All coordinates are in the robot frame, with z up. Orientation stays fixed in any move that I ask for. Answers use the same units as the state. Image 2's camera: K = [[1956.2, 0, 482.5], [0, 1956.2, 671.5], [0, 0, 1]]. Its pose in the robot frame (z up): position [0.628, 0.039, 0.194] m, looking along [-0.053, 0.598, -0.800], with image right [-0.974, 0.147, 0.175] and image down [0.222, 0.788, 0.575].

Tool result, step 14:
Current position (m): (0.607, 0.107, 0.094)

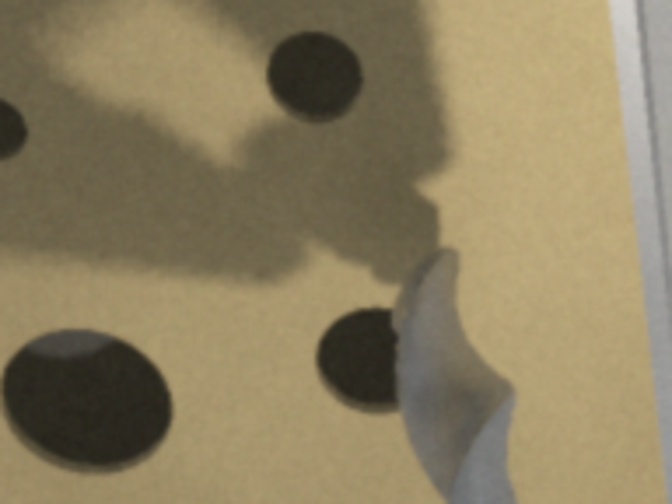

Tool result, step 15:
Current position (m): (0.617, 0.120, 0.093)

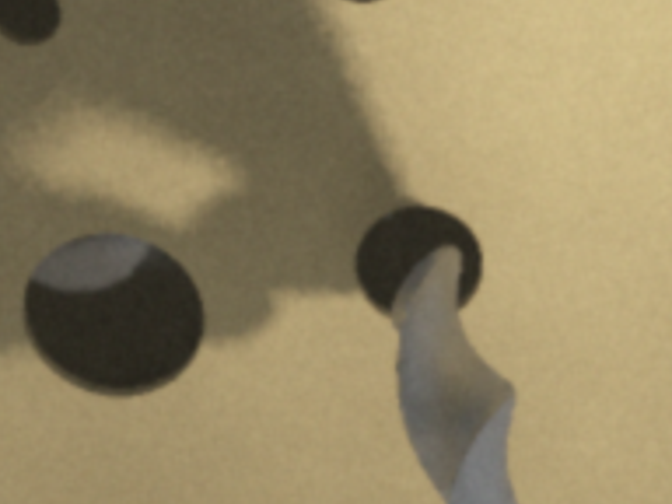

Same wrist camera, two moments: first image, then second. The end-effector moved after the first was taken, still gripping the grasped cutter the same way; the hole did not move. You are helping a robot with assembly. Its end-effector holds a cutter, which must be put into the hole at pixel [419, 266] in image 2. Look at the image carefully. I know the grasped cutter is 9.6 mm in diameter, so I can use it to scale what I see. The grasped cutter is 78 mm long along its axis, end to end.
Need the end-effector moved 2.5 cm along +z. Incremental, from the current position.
(0.000, 0.000, 0.025)
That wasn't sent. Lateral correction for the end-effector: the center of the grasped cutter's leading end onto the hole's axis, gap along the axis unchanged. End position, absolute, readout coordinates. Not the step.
(0.617, 0.121, 0.093)
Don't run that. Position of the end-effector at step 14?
(0.607, 0.107, 0.094)
